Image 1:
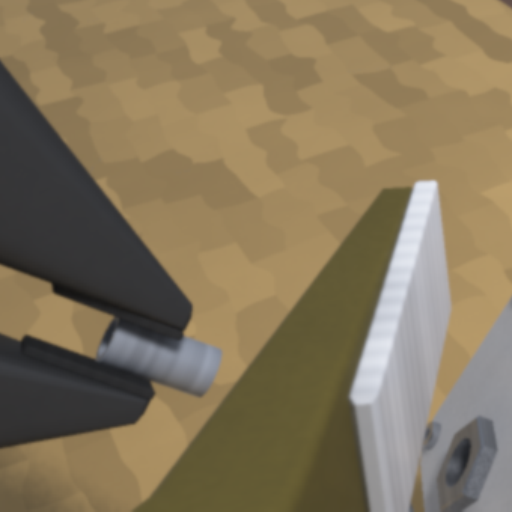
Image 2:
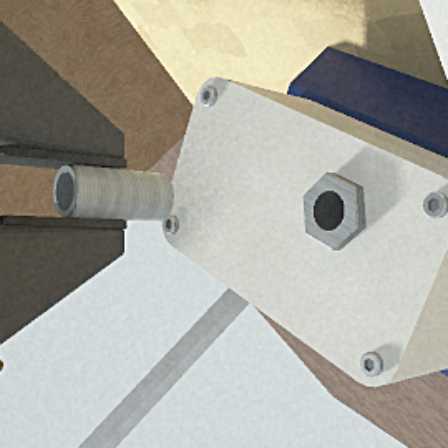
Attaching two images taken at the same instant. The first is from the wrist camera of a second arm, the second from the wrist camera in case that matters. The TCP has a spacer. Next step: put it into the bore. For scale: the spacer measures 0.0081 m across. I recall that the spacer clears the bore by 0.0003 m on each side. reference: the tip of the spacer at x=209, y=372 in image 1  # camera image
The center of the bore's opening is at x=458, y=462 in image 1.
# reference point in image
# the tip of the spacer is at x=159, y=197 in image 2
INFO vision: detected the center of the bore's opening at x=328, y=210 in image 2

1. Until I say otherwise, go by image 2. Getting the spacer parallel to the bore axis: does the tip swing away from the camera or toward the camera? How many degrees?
Away, 4°

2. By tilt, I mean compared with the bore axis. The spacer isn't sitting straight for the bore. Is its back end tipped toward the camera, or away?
Away

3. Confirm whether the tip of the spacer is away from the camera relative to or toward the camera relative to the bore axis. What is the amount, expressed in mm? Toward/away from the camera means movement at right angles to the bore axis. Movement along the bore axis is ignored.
0 mm
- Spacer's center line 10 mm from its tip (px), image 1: x=149, y=352
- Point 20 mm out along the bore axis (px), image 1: x=352, y=423
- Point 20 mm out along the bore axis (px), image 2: x=263, y=206
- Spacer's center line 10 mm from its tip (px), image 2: x=105, y=193
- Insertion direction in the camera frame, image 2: [0.66, 0.00, 0.75]
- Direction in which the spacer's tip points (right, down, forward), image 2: [0.71, 0.01, 0.70]
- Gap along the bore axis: 45 mm
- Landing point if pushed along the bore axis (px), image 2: x=328, y=209
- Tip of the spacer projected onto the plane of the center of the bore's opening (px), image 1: x=457, y=463

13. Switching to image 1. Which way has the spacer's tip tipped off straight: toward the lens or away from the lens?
Away from the lens, by 4°.
